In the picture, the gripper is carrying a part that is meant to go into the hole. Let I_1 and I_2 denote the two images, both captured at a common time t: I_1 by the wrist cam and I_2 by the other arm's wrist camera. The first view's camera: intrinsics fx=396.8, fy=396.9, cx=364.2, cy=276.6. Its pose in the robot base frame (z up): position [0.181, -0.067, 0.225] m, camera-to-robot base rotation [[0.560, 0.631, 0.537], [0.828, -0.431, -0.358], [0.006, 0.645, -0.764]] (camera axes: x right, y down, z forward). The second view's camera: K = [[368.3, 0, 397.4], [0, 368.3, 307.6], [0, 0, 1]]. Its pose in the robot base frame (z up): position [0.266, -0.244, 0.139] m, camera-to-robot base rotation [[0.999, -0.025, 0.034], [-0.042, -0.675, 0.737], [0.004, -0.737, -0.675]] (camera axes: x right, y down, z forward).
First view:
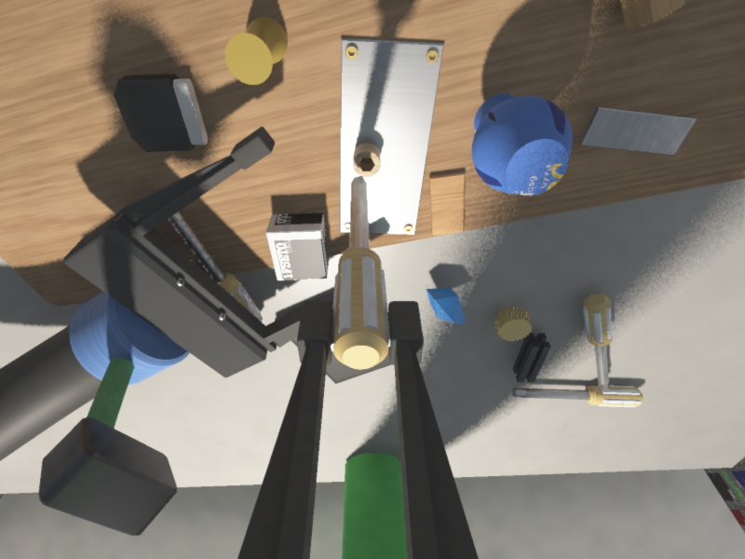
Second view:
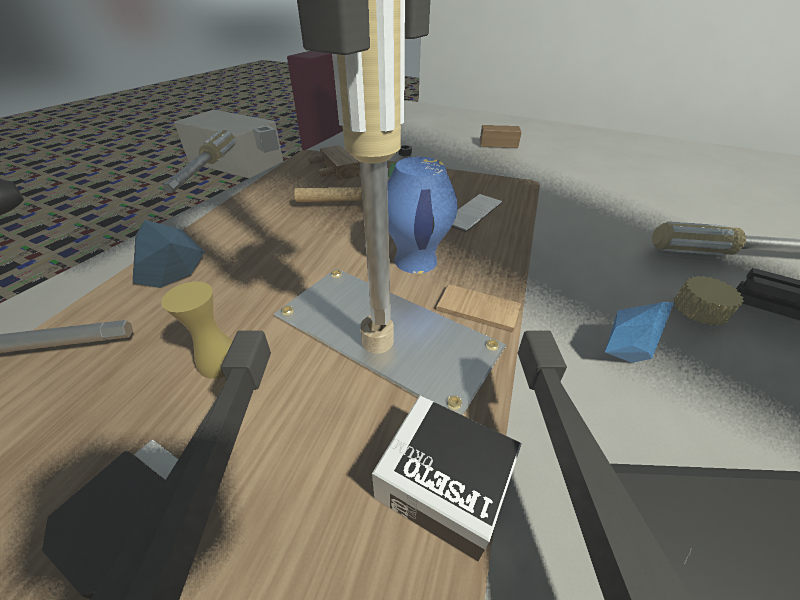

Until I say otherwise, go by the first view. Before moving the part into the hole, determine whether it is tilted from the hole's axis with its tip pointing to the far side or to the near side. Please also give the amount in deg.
Far side, 0.9°

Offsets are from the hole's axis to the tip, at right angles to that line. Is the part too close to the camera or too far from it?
Too far

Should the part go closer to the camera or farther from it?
Closer

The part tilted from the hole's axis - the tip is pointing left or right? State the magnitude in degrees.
Left, 0.6°

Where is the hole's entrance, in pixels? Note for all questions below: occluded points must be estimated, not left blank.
(366, 164)

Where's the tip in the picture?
(358, 182)

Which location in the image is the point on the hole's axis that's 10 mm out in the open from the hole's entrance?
(367, 172)

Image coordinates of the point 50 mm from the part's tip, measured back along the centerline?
(359, 231)

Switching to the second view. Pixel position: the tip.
(380, 319)

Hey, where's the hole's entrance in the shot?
(376, 325)

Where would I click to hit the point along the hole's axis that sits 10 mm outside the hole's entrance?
(376, 309)

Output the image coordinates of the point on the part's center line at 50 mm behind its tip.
(376, 218)

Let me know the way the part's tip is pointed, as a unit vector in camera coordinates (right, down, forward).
[0.00, 0.75, 0.66]

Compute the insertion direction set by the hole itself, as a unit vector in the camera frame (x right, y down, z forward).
[0.00, 0.74, 0.68]

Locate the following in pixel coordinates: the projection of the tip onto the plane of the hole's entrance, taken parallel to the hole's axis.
(381, 335)

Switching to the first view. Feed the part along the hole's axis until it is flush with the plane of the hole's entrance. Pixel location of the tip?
(358, 174)

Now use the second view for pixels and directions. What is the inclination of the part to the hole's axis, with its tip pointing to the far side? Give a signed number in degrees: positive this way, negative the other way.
-1.0

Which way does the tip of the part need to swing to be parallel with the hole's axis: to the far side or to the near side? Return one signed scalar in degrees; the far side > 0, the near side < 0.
+1.0
